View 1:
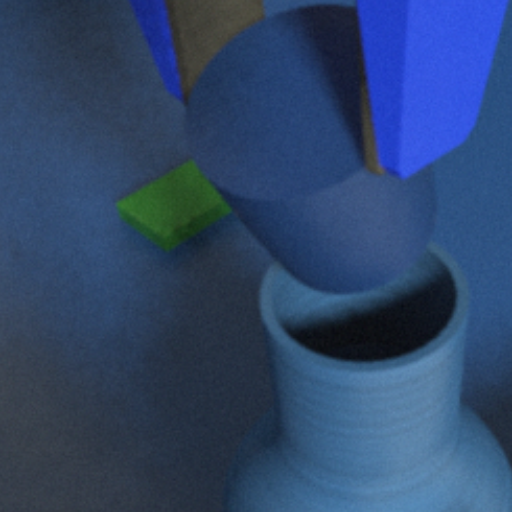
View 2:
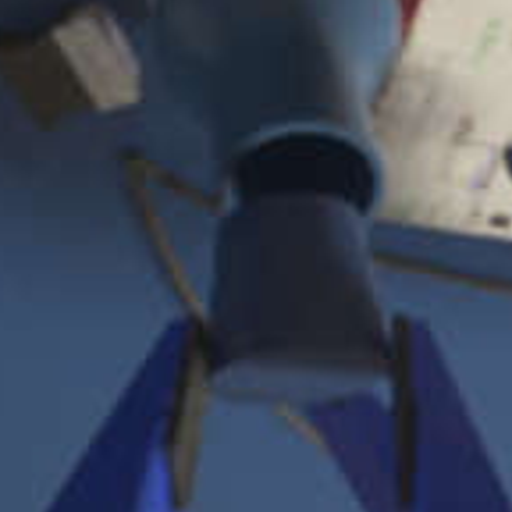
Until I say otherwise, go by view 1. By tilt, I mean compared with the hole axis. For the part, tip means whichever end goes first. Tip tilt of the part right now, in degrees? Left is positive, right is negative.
-14°

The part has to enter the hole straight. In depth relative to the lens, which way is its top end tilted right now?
Toward the lens

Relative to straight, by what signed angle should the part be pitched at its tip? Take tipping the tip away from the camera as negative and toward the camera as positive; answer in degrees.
+15°

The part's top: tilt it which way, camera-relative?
Away from the camera.

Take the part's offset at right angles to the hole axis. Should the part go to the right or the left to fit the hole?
It should go to the right.

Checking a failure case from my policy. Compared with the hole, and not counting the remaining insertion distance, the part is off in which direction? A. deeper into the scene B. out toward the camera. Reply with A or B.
A
